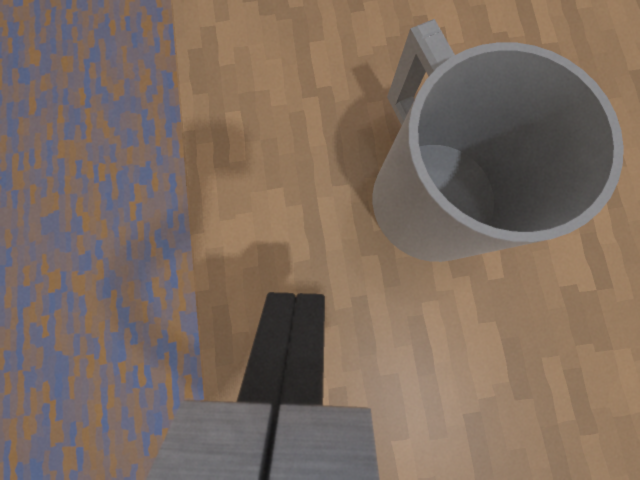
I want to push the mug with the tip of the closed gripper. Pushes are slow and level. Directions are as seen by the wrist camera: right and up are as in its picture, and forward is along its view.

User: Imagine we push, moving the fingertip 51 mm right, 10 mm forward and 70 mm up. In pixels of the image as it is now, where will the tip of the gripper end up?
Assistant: (417, 141)

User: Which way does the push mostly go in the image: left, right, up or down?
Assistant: up

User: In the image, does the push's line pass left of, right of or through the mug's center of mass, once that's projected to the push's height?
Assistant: Left of it

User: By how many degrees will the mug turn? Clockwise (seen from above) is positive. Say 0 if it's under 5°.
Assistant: 20

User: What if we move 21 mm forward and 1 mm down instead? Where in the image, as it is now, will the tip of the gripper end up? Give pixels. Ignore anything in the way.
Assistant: (299, 301)

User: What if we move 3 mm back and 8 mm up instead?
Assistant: (295, 291)

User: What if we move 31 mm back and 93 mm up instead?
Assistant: (288, 18)

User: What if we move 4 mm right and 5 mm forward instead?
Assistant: (307, 306)

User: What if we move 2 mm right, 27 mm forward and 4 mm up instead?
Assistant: (303, 289)

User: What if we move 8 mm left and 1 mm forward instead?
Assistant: (276, 307)

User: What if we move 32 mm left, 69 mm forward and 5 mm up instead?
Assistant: (252, 275)
